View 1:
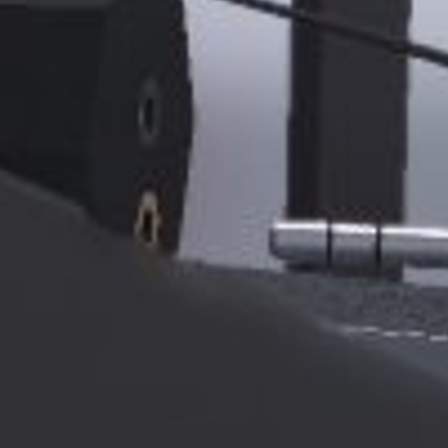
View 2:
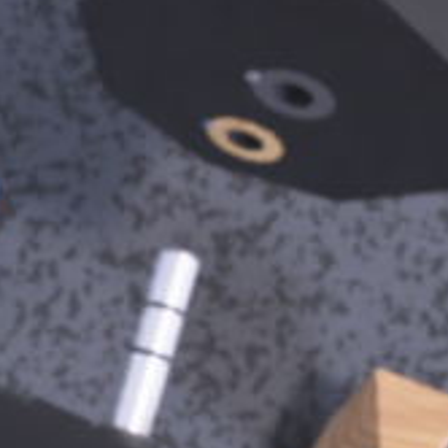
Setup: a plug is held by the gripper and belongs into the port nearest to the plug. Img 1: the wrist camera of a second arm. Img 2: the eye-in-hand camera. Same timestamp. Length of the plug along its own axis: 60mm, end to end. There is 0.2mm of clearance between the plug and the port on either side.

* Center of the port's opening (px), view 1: [147, 228]
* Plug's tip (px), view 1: [270, 240]
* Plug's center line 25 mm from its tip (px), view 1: [431, 248]
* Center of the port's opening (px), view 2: [244, 140]
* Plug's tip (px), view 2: [180, 253]
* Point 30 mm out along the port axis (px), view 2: [172, 310]
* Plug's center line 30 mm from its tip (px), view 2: [126, 436]
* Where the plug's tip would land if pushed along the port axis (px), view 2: [231, 134]
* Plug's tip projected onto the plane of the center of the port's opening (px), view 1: [143, 231]

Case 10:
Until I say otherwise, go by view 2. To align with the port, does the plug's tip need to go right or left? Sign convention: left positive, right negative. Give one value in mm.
-2.4

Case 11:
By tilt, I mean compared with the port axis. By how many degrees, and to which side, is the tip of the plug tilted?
7° to the left
